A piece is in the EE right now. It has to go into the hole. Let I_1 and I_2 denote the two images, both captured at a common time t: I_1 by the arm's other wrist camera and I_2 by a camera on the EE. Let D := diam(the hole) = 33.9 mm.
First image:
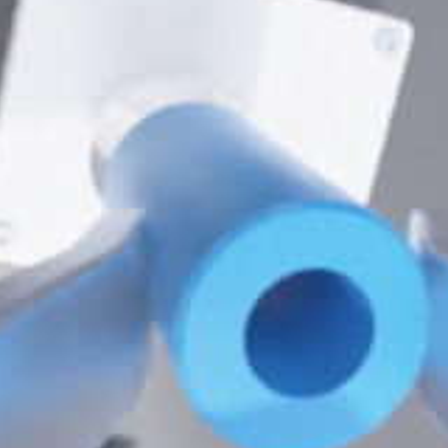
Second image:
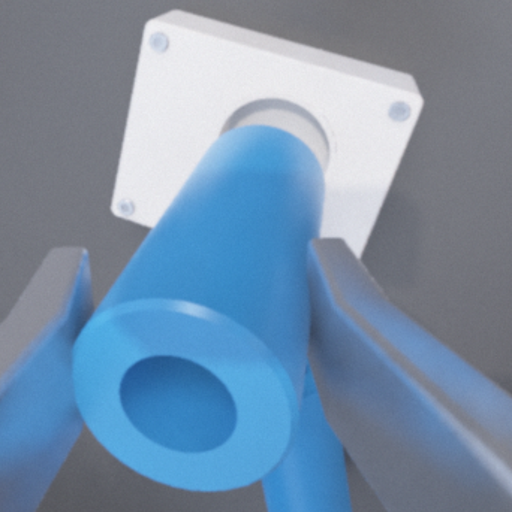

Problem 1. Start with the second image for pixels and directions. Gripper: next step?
It's lined up and straight, so push it straight in.
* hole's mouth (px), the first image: (169, 161)
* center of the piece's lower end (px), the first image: (191, 189)
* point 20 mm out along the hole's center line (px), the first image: (187, 182)
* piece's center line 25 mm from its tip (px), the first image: (220, 223)
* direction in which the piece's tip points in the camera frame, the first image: [-0.27, -0.25, 0.93]
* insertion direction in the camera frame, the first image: [-0.26, -0.24, 0.93]
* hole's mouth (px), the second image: (272, 152)
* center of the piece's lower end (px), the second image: (260, 185)
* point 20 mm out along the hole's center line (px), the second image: (262, 178)
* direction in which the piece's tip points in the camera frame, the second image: [0.24, -0.34, 0.91]
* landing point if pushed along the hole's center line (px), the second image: (272, 152)
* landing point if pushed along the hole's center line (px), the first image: (170, 162)
